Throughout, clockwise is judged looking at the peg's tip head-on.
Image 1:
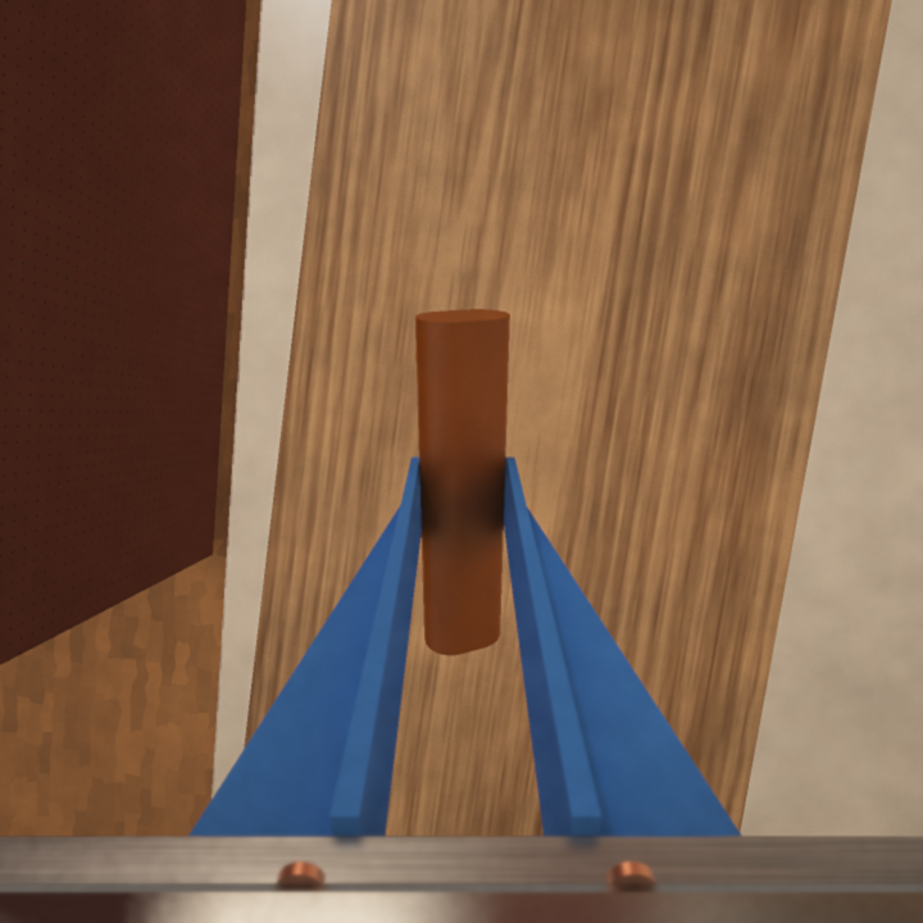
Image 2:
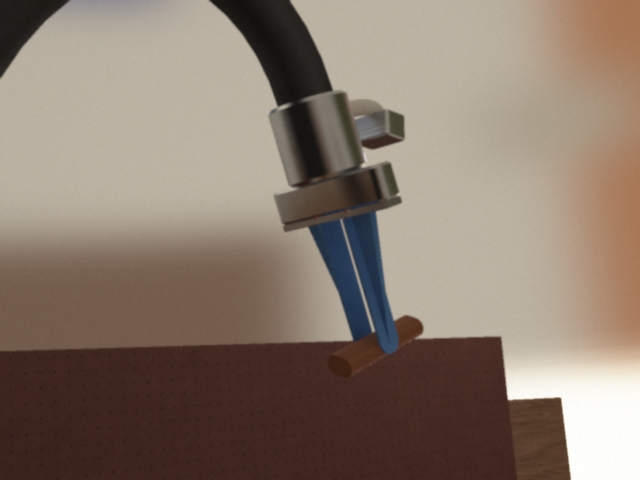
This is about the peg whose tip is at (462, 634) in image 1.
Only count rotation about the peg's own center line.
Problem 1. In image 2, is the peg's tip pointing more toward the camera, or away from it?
toward

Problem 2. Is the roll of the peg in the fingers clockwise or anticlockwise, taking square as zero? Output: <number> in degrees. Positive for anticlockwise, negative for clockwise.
-22

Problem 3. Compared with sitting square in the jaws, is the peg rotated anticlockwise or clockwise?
clockwise

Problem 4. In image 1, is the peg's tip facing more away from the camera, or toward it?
away
